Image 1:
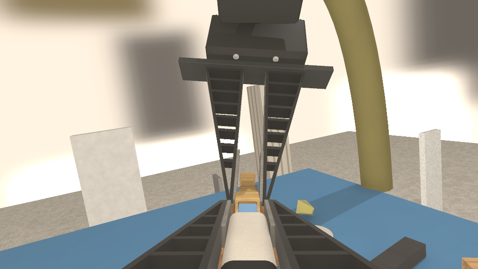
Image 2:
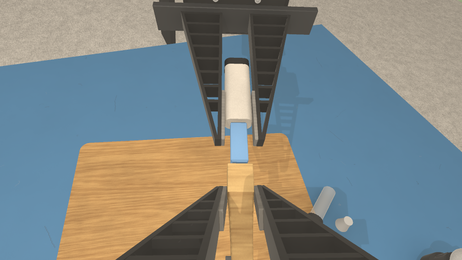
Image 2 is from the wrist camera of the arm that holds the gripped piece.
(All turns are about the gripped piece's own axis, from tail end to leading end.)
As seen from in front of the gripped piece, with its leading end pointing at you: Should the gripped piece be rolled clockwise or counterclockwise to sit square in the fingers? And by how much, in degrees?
clockwise, 5°
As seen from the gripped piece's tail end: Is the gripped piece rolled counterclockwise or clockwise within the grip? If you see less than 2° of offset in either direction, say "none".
clockwise
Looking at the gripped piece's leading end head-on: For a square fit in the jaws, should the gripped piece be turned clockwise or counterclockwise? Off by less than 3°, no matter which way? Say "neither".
clockwise
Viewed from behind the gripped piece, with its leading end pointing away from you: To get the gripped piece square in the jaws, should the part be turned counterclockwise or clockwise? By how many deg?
counterclockwise, 5°
